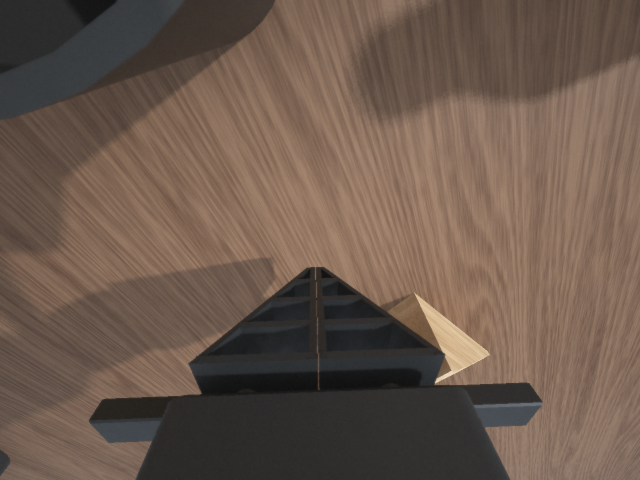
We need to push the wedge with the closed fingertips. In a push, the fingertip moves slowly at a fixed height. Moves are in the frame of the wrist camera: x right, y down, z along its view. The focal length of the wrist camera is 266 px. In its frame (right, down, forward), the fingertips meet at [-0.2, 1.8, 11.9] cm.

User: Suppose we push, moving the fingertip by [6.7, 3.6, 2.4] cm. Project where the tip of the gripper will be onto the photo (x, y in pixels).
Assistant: [441, 340]

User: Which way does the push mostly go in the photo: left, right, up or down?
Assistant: right

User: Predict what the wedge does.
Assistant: It slides, and turns clockwise by about 20° (seen from above).

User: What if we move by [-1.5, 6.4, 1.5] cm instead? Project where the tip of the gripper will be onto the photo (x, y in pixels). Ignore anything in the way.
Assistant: [286, 403]

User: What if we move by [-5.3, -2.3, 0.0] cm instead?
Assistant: [197, 228]

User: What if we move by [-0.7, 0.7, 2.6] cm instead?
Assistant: [303, 285]

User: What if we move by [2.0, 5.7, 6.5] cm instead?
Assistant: [346, 348]

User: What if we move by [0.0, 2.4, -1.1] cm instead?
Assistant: [315, 342]

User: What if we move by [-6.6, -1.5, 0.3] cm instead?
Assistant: [172, 246]
